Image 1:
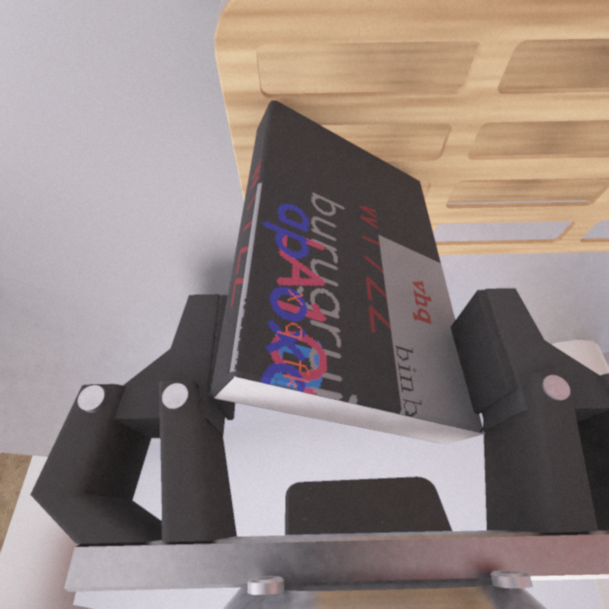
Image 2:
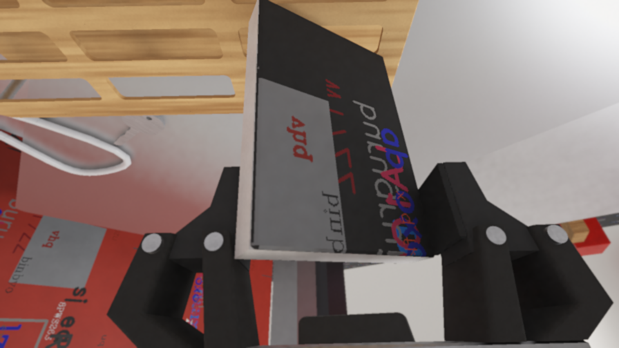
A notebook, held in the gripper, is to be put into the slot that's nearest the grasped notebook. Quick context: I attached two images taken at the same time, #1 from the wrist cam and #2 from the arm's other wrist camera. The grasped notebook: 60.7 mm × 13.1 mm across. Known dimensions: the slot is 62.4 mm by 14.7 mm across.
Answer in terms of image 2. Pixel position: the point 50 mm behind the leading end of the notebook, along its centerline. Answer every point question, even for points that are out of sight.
(333, 138)
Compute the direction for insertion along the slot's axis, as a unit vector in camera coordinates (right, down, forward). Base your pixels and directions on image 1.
[-0.02, -0.86, 0.51]
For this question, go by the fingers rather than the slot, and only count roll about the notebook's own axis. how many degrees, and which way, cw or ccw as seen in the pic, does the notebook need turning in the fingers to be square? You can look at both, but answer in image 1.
29° ccw
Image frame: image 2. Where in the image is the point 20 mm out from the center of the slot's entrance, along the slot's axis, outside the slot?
(311, 72)
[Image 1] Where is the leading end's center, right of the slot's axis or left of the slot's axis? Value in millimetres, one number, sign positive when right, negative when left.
-5
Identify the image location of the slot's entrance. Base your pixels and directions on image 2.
(310, 42)
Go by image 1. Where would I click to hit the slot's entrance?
(356, 144)
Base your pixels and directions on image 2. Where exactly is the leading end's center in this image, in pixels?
(321, 42)
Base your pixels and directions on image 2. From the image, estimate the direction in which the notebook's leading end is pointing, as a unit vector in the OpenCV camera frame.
[-0.06, -0.89, 0.45]
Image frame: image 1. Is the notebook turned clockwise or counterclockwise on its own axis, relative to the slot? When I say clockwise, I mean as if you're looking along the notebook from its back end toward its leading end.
Clockwise
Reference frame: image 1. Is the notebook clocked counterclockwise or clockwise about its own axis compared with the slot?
Clockwise
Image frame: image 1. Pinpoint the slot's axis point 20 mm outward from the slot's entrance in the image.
(362, 184)
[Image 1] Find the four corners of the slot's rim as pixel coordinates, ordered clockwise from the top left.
(264, 126), (453, 122), (439, 160), (268, 164)
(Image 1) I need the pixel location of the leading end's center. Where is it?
(343, 158)
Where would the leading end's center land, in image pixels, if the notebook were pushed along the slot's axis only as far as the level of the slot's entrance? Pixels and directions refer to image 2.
(321, 36)
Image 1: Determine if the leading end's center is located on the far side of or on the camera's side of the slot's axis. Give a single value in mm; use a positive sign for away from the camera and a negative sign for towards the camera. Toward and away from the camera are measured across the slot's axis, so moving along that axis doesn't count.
2
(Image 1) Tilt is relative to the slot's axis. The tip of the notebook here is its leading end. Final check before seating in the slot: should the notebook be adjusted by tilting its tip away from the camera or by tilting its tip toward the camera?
It should be adjusted by tilting its tip 5° toward the camera.
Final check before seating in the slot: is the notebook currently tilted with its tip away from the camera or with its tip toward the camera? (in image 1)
It is tilted with its tip 5° away from the camera.
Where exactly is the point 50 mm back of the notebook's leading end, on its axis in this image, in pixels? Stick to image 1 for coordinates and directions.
(350, 268)
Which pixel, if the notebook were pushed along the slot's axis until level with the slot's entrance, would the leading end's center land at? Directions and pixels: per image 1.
(342, 151)
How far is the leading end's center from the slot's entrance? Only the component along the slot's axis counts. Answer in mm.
4 mm
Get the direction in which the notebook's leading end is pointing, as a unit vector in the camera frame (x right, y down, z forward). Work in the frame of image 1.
[0.02, -0.82, 0.57]
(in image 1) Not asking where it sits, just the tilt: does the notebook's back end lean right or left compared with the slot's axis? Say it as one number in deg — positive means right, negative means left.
-1
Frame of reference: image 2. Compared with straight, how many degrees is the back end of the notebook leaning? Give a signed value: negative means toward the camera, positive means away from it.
+5°
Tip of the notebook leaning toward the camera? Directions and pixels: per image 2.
Yes
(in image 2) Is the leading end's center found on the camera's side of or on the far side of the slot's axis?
Camera's side
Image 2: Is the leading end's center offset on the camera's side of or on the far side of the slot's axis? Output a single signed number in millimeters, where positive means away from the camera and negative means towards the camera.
-2
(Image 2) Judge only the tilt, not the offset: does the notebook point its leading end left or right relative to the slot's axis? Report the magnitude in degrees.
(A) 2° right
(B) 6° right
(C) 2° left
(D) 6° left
C
